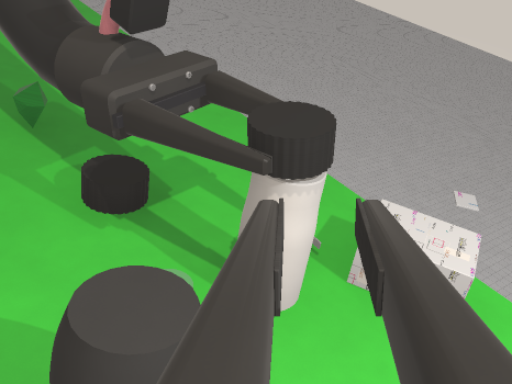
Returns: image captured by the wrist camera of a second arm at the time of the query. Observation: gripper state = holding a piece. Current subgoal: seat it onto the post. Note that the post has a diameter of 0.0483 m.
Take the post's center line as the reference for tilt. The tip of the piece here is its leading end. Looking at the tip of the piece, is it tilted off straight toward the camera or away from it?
Away

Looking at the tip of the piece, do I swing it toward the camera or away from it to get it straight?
Toward

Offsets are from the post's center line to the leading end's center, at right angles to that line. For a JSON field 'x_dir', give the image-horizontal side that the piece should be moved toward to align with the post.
right

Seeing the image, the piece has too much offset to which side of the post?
The left

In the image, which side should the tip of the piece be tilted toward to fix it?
Left

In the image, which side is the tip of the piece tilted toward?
Right
